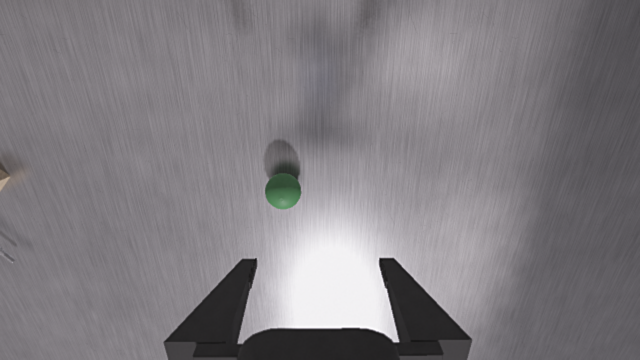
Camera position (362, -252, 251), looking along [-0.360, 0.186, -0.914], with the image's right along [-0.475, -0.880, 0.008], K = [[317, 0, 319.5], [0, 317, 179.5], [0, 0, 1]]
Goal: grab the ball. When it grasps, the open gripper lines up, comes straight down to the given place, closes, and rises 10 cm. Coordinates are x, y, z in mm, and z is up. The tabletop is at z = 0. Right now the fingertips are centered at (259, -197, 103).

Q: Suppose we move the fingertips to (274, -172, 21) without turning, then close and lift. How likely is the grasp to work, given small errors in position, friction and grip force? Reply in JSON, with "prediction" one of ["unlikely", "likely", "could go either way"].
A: {"prediction": "could go either way"}

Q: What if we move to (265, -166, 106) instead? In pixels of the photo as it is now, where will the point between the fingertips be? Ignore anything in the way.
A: (266, 277)

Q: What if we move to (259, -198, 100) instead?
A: (319, 257)

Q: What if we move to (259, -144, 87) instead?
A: (246, 276)

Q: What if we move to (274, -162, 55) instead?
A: (264, 222)
